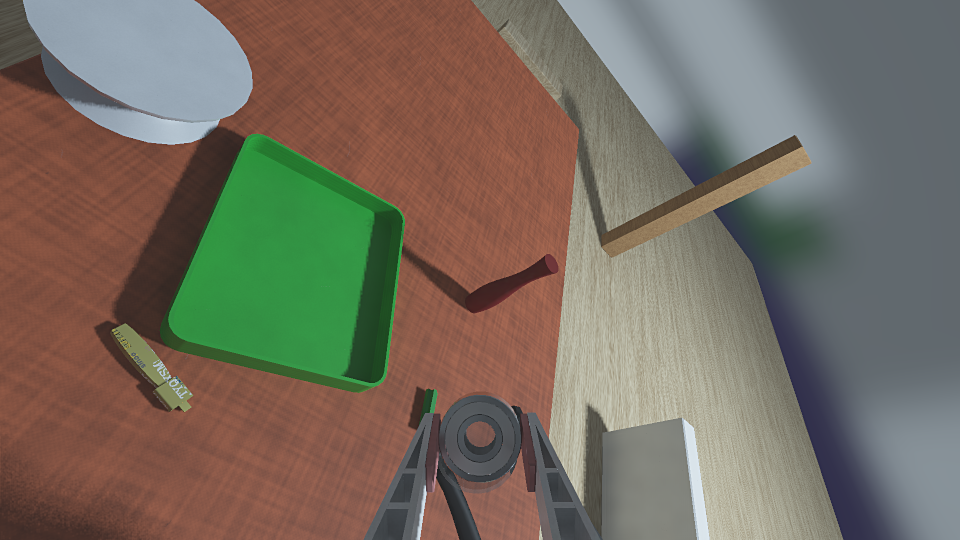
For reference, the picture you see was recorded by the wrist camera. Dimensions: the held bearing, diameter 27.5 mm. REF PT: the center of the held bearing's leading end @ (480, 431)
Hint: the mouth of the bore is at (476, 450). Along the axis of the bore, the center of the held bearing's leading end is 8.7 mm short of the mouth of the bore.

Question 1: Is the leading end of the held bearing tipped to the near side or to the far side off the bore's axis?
far side

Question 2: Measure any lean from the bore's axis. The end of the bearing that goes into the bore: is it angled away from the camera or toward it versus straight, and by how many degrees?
Away from the camera, 6°

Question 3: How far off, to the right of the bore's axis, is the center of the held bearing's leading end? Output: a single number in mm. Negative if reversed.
+1.5

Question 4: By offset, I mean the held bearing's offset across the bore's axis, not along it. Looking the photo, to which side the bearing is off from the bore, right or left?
Right

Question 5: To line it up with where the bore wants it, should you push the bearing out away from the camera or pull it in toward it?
Push out

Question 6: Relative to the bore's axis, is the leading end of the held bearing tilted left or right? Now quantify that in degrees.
2° right
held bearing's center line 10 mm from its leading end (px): (480, 437)
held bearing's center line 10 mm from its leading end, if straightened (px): (481, 440)
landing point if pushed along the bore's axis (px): (480, 424)
